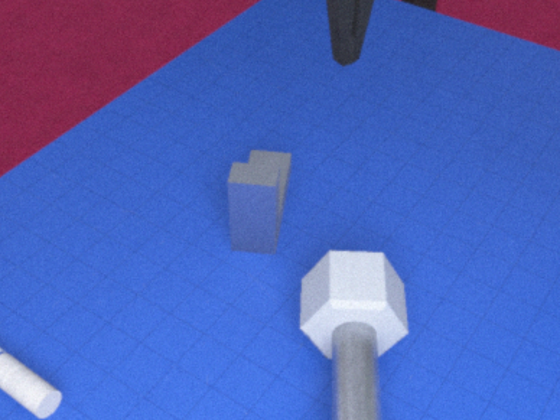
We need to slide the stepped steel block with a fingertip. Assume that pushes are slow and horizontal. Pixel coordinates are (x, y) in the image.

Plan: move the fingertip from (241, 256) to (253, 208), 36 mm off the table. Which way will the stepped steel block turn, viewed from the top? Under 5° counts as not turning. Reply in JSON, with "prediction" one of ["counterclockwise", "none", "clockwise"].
{"prediction": "none"}
